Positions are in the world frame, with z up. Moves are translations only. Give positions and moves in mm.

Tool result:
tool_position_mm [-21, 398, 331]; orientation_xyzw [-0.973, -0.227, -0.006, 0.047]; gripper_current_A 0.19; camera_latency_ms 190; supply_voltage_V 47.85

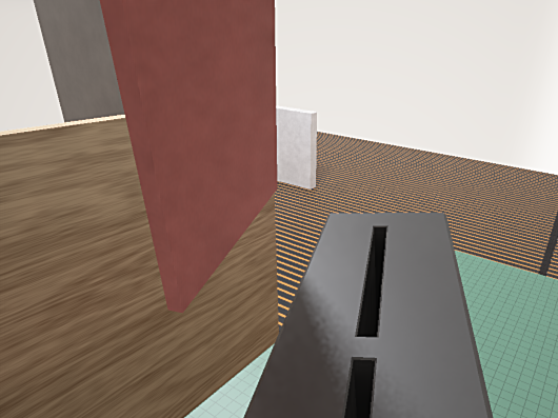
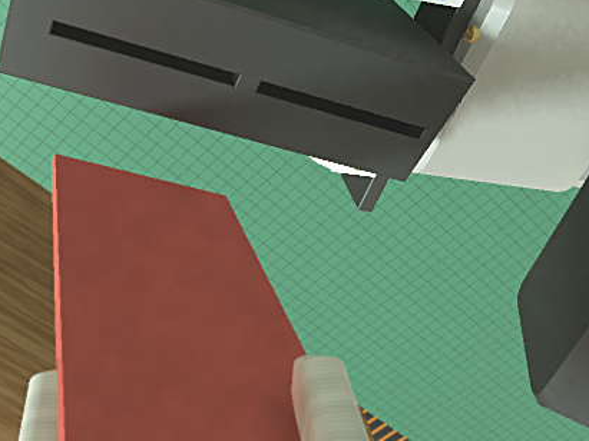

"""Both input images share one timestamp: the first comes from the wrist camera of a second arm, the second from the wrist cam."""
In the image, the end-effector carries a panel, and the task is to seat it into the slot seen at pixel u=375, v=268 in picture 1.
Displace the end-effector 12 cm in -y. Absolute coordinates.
[-21, 278, 331]
